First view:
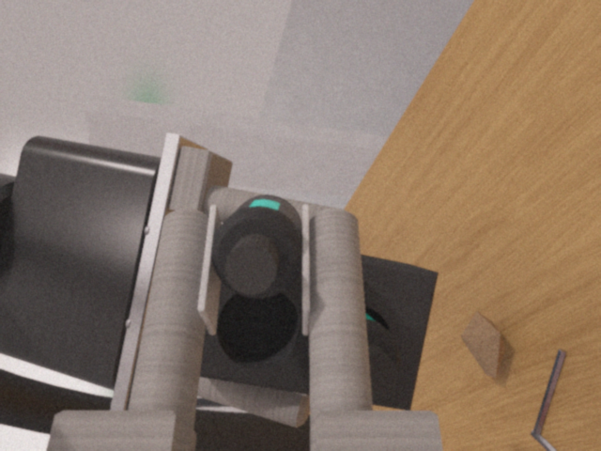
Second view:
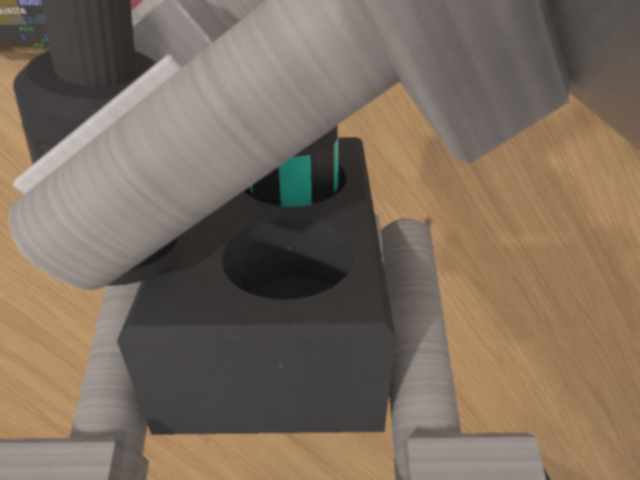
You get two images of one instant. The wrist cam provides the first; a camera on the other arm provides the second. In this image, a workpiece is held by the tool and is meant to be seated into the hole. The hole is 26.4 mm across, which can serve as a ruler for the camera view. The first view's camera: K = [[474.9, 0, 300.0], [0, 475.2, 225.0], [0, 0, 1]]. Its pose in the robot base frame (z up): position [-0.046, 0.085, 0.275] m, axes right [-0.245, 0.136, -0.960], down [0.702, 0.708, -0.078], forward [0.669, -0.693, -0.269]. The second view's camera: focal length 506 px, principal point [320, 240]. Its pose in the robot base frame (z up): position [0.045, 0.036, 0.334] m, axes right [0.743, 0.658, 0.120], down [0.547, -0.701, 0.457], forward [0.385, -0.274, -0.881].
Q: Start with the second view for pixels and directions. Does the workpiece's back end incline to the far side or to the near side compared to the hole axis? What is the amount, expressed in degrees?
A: 7 degrees to the near side
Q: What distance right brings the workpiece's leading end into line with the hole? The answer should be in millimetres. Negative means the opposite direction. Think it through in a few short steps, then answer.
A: Leading end at [121, 250], hole at [288, 254]
Gap along the axis ≈ 4.3 mm
Pushed straight in, it lands at [126, 268]
Its miss has a component of 161.7 px left
Scale that way ≈ 5.21 px/mm
Offset = 161.7 / 5.21 = 31.0 mm
Answer: 31.0
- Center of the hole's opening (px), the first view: [259, 327]
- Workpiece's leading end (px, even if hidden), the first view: [267, 229]
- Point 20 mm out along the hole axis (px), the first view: [260, 345]
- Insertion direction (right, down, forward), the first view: [-0.11, -0.02, 0.99]
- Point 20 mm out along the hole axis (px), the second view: [283, 164]
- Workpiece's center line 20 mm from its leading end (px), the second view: [109, 161]
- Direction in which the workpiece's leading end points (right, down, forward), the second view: [-0.16, 0.74, 0.65]
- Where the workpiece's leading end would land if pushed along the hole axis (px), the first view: [266, 228]
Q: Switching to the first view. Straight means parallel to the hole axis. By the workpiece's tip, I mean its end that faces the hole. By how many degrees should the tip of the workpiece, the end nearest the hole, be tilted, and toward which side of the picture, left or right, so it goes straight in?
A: 7° to the left
